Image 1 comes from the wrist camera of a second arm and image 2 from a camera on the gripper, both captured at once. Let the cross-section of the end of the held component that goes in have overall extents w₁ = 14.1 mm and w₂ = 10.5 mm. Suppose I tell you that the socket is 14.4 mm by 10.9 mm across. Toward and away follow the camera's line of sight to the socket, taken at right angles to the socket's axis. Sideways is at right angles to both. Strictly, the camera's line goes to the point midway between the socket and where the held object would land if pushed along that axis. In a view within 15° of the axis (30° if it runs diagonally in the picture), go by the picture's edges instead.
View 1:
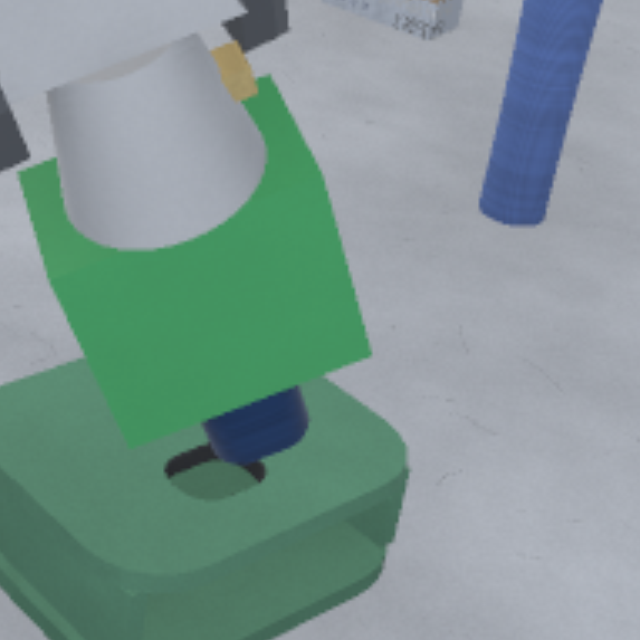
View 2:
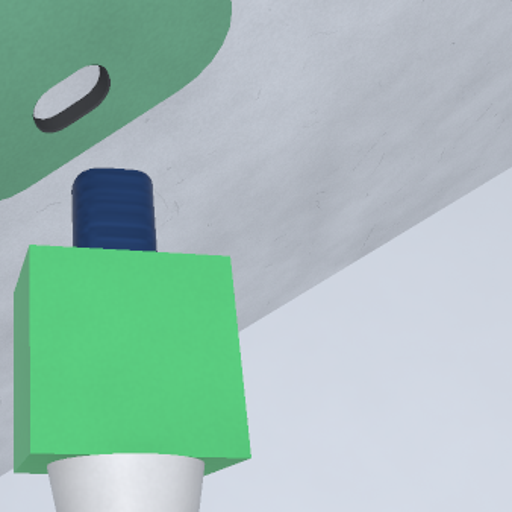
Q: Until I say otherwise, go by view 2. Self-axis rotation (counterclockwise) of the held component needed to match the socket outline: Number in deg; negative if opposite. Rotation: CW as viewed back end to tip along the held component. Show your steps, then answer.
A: Across its tip, its midline runs from (74, 180) to (147, 185)
Matched to the socket, that would run from (74, 189) to (149, 177)
So it's rolled about 25° clockwise
Answer: 25
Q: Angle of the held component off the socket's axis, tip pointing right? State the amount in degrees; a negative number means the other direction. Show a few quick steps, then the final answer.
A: Tip at (111, 183)
50 mm back along its center line: (124, 465)
If it were straight, that would be at (275, 421)
The difference has a component of 148.6 px left
At about 6.55 px/mm, that's 148.6 / 6.55 = 22.7 mm
Its back end leans asin(22.7 / 50) = 27° that way, so its tip points right
Answer: 27
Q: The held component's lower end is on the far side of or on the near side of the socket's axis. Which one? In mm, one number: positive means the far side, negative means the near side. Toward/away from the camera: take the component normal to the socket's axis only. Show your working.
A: View 2: tip at (111, 183), socket at (72, 100)
View 1: tip at (259, 428), socket at (215, 470)
Let g be the gap along the axis, d the offset away from view 2's camera, and s the offset to the right in view 2
s ≈ -2.6 mm
In view 2 it looks 15.7 mm out along the axis: 0.8 g + 0.61 d + 0.01 s = 15.7
In view 1 it looks 6.6 mm out along the axis: 0.8 g - 0.36 d + 0.48 s = 6.6
Solving: g = 13.5 mm, d = 8.1 mm
Answer: 8.1
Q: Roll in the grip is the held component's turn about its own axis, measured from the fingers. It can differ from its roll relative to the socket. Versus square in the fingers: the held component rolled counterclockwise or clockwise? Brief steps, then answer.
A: Across its tip, its midline runs from (74, 180) to (147, 185)
Square in the fingers, that would run from (73, 183) to (148, 183)
So it's rolled about 7° clockwise
Answer: Clockwise
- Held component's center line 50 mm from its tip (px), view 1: (163, 173)
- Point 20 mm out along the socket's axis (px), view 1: (233, 355)
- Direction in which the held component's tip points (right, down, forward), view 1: [0.27, 0.67, 0.69]
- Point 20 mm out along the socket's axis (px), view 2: (129, 181)
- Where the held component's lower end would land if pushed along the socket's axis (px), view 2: (75, 131)
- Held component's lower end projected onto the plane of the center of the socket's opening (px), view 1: (246, 505)
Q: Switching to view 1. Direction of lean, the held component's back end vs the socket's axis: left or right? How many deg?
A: Left, 19 deg
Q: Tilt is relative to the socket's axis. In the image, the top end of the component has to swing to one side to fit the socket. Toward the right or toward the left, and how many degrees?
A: Toward the right, 19°
